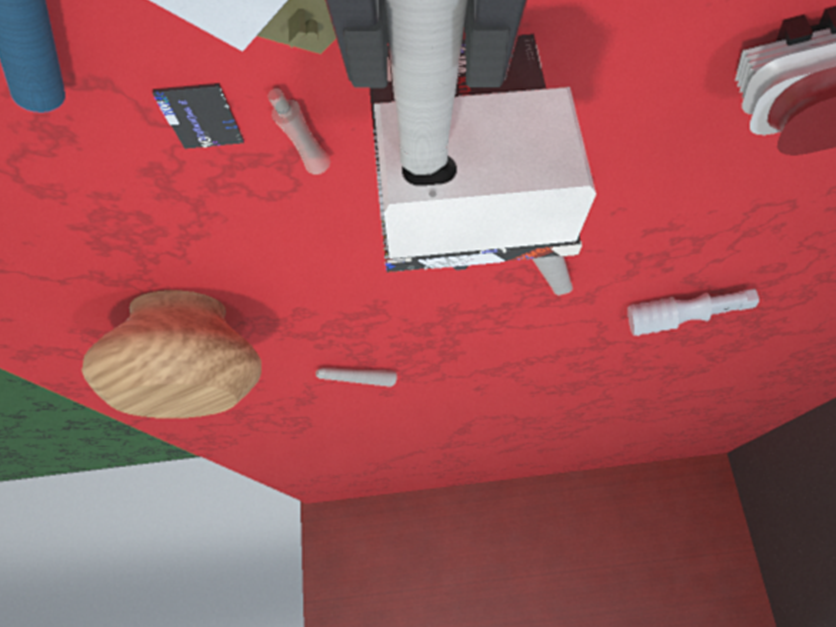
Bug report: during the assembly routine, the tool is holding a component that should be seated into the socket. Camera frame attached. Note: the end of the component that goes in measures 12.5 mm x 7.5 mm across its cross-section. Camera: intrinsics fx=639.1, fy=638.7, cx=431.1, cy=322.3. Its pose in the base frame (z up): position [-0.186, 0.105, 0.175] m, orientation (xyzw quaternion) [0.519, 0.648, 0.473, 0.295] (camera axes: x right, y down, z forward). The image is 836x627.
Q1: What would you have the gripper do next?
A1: Swing the component's back end 4 deg toward the camera, pivoting on its leading end. Move the component 1.6 mm right. Then push it straight in.
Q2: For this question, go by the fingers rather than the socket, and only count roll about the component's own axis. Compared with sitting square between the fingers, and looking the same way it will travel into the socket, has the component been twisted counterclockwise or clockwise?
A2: counterclockwise
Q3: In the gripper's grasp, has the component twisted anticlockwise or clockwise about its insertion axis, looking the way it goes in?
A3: Anticlockwise
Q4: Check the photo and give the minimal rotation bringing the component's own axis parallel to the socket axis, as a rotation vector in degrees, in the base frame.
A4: [-1, 3, 1]
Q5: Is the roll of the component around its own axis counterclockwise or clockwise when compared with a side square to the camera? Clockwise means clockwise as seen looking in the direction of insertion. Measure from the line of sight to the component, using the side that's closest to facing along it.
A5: counterclockwise
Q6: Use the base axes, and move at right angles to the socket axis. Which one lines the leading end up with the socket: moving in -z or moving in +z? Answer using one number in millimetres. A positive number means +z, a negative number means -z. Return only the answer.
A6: 0.0
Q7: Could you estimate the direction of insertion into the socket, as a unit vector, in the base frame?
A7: [0.96, 0.29, 0.00]
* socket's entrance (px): [429, 169]
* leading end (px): [423, 167]
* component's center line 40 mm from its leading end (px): [425, 43]
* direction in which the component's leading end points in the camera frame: [-0.02, 0.44, 0.90]
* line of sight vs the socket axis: 36 deg
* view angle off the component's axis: 40 deg
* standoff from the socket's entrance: 1.0 mm
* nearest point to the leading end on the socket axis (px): [429, 167]
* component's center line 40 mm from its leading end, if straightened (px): [421, 51]
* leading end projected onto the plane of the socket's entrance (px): [423, 170]
